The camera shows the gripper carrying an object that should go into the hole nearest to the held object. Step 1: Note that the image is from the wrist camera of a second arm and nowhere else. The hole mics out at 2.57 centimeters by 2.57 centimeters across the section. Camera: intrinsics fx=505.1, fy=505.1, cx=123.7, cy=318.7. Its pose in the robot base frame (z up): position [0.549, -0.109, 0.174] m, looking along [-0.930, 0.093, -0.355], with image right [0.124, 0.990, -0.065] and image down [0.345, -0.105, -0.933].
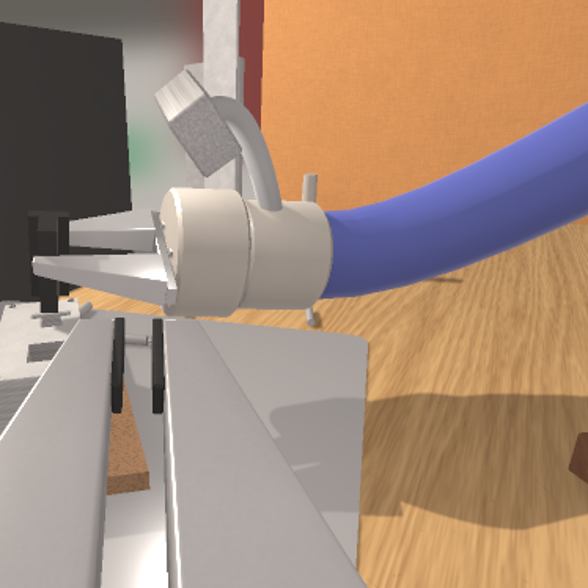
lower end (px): (49, 301)
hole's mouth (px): (51, 319)
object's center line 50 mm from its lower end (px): (48, 234)
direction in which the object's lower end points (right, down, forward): [-0.07, 0.78, 0.62]
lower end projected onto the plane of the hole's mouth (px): (52, 318)
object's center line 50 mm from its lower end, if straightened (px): (40, 225)

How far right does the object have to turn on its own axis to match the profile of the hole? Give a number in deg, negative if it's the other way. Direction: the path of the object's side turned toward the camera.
+3

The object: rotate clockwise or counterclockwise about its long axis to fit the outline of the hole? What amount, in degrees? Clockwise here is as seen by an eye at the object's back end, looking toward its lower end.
counterclockwise, 3°

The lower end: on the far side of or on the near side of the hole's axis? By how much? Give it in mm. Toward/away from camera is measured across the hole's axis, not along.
Hard to tell from this view: probably between 10 mm to the near side and 4 mm to the far side. A closer look or another angle would help.

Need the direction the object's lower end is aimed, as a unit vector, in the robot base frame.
[-0.32, -0.10, -0.94]

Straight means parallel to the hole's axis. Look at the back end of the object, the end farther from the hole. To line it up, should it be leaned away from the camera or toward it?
Away

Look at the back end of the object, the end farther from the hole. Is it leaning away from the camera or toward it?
Toward it

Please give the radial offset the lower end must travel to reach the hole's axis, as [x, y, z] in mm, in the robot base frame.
[0.9, -0.5, 0.0]

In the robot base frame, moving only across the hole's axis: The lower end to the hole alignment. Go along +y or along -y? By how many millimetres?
0 mm
